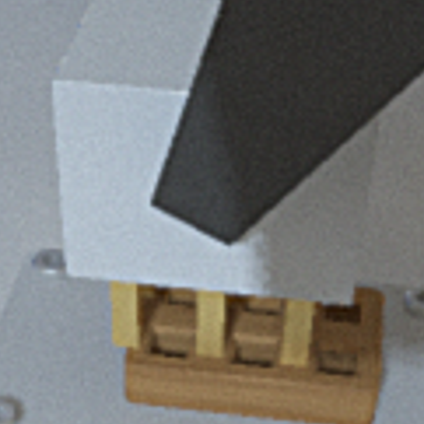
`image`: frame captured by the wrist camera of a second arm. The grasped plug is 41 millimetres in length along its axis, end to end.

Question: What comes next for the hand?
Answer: Move the grasped plug 6.2 mm right. Then slide it straight in.
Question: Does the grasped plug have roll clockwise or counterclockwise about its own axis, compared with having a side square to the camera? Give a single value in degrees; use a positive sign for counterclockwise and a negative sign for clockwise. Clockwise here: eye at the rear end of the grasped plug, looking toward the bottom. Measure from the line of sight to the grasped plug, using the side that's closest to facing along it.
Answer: -6
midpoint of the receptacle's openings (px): (258, 324)
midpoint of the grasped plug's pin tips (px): (216, 322)
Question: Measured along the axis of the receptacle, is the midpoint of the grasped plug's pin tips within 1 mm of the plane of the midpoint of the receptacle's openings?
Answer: yes
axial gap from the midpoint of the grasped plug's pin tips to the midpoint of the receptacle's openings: 0.2 mm
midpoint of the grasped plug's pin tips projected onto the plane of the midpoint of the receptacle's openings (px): (216, 322)
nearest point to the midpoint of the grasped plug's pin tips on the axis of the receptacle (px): (258, 323)
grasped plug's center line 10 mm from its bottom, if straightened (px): (218, 264)
